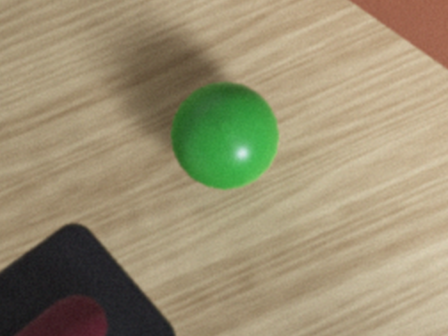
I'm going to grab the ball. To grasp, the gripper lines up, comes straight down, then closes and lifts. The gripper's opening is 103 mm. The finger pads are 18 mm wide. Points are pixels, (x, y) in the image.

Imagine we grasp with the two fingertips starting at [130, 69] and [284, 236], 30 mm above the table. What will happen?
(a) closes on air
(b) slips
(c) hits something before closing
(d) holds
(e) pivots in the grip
d
